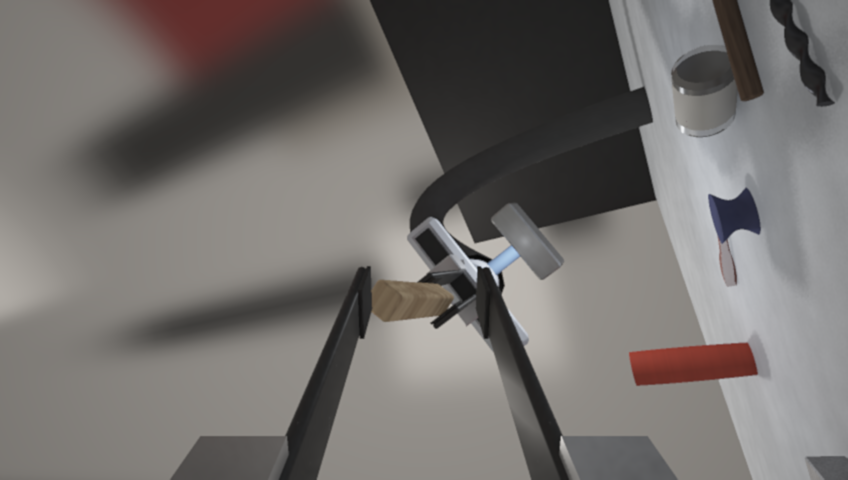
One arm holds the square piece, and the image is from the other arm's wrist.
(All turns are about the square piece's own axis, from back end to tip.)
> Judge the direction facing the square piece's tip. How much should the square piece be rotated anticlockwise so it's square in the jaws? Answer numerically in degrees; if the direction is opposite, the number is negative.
-19
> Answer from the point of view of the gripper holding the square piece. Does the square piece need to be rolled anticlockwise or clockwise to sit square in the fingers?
Anticlockwise
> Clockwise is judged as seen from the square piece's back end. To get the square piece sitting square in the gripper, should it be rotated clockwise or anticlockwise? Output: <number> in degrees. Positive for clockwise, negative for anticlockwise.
-19
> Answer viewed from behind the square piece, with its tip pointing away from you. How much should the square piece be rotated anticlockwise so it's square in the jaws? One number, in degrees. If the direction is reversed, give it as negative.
19
